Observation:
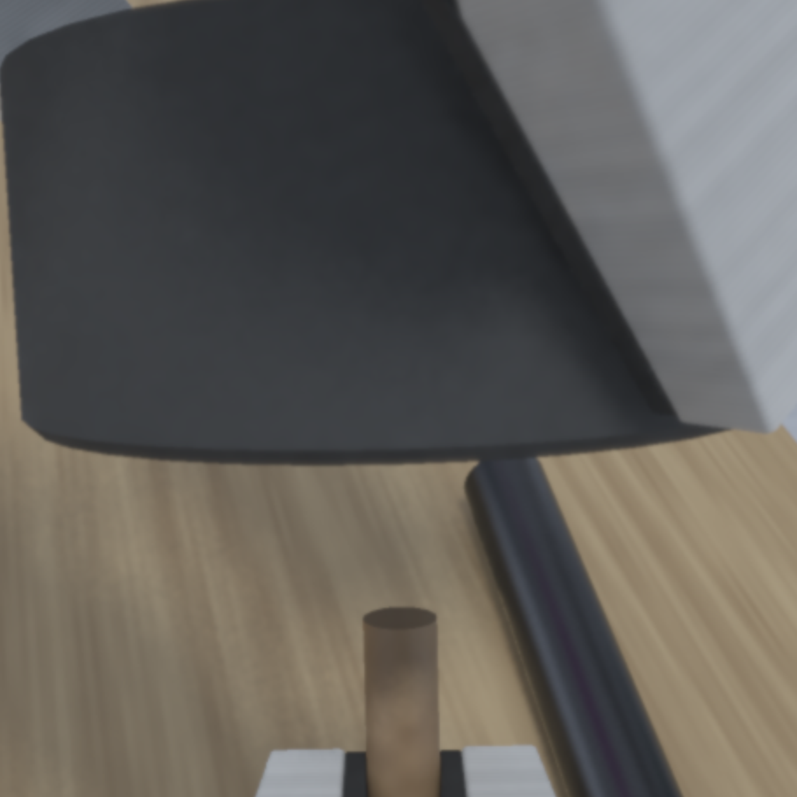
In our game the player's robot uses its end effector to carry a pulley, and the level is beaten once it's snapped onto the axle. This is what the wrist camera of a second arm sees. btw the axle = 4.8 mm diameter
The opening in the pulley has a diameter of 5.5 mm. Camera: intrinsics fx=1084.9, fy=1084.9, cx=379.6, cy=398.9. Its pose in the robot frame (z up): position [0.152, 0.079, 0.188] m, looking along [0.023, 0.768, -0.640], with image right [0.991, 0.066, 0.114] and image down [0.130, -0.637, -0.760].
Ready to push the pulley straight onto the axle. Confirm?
Yes. It's lined up and straight, so guide it straight on.

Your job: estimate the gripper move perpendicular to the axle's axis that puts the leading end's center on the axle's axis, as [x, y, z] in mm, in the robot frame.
[-0.2, -0.2, 0.1]

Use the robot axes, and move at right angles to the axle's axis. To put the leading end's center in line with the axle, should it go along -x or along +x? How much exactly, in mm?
0.2 mm -x

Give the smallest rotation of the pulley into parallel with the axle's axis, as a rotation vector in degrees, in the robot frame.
[0, 0, 0]

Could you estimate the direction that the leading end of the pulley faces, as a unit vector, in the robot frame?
[0.16, -0.55, -0.82]

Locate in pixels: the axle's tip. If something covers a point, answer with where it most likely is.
x=399, y=617

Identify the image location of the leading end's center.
x=397, y=408

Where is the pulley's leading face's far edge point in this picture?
x=396, y=377

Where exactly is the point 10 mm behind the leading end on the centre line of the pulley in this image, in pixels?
x=392, y=247

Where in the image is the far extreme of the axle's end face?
x=399, y=606

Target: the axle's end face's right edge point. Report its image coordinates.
x=437, y=617

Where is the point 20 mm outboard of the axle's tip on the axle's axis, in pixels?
x=392, y=304

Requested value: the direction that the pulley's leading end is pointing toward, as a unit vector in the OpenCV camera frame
[0.03, 0.99, 0.10]

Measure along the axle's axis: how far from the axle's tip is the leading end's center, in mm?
13.5 mm

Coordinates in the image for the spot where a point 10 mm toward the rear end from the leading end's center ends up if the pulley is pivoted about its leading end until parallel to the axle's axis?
x=393, y=247

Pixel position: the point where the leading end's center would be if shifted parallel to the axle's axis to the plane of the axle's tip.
x=402, y=616

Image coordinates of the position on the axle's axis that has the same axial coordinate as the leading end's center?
x=394, y=408
